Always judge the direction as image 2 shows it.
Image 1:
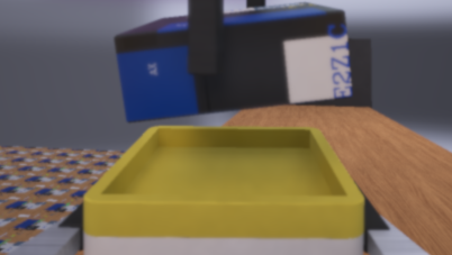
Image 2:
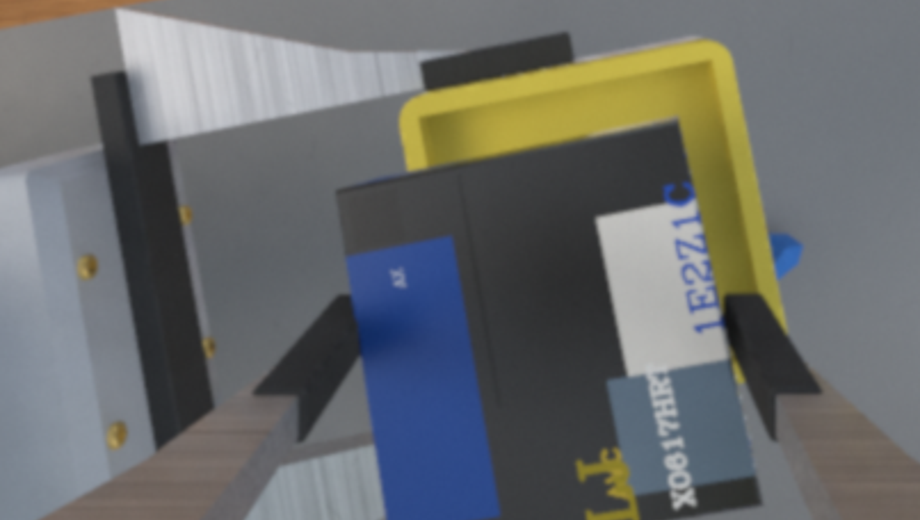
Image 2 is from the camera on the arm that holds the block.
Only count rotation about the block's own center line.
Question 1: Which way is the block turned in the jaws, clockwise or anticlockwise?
Anticlockwise
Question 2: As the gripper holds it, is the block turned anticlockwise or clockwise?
Anticlockwise
